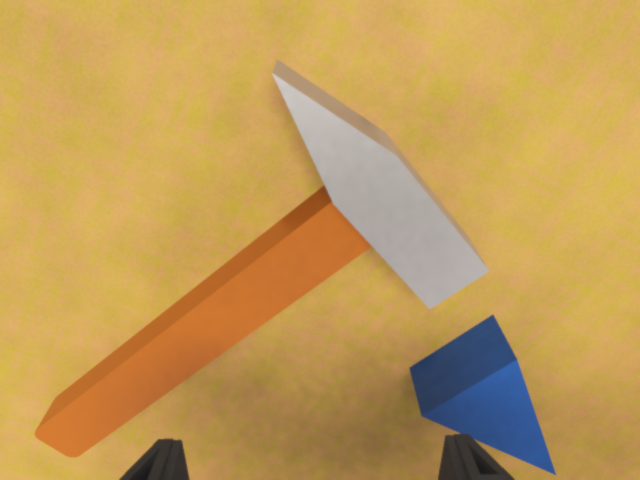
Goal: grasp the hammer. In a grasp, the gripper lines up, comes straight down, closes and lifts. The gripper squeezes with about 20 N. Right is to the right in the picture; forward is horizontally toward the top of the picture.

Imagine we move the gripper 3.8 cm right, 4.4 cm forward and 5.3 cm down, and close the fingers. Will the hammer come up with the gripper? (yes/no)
no
